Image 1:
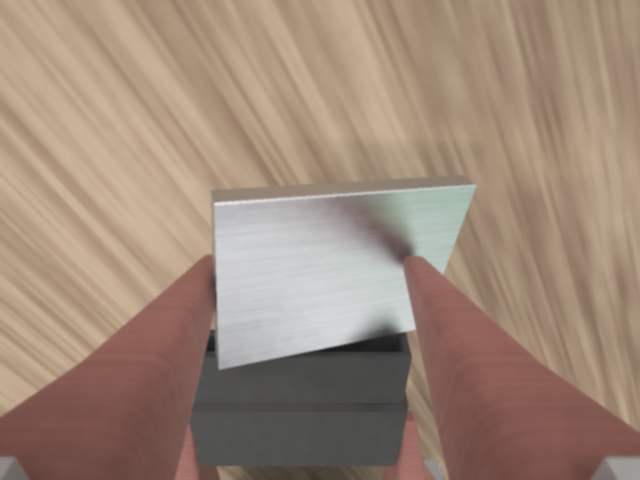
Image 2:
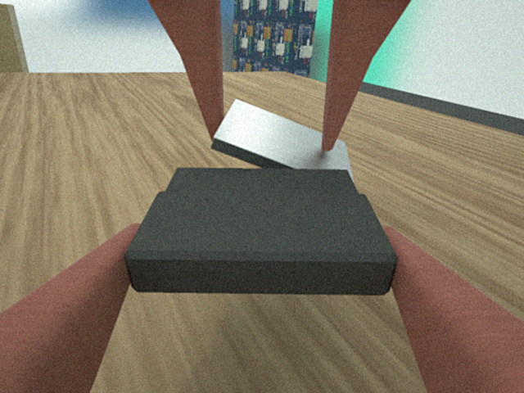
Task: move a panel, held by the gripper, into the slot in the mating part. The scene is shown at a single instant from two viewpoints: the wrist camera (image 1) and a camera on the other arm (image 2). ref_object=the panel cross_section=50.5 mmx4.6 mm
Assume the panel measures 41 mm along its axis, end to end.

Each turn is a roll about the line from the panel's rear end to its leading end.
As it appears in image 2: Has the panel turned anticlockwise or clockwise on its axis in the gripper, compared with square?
clockwise
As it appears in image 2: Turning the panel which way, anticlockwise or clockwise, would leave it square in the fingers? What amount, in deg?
19° anticlockwise
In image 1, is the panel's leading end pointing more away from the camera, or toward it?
away
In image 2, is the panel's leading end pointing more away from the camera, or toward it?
toward
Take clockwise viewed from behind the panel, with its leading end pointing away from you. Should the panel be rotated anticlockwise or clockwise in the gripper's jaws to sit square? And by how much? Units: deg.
19° clockwise
